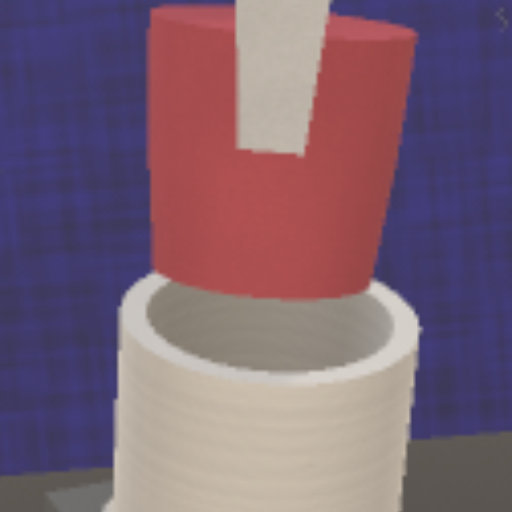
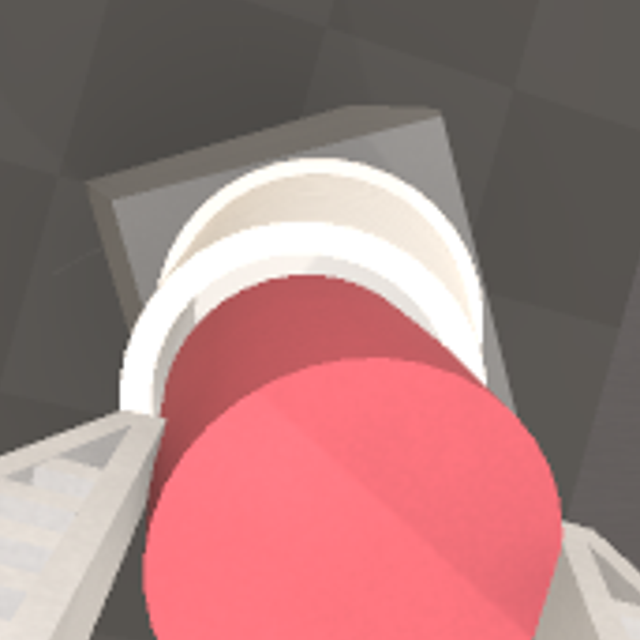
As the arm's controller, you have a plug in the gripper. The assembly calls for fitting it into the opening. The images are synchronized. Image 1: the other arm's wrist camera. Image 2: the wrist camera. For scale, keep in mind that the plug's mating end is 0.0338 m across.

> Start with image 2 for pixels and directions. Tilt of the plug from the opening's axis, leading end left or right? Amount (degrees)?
12° left
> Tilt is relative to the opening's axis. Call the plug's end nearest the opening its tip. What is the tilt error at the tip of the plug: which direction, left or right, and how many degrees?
Left, 12°
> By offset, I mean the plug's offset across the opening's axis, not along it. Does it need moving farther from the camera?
Yes.
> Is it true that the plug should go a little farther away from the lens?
Yes
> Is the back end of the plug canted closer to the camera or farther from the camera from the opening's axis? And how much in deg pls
1° farther
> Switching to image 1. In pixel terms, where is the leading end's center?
(262,274)
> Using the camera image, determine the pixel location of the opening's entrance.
(270,316)
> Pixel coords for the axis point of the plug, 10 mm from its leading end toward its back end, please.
(268,203)
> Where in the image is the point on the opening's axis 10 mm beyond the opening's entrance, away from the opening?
(275,250)
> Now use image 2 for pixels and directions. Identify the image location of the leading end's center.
(301,408)
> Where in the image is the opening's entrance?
(303,403)
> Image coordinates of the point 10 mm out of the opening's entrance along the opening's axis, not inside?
(297,433)
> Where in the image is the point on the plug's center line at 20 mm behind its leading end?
(331,486)
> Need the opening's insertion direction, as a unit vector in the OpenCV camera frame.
[0.01, -0.18, 0.98]
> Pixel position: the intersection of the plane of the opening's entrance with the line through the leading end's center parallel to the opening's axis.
(305,390)
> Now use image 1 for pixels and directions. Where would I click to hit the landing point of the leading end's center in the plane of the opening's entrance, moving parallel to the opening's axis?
(258,315)
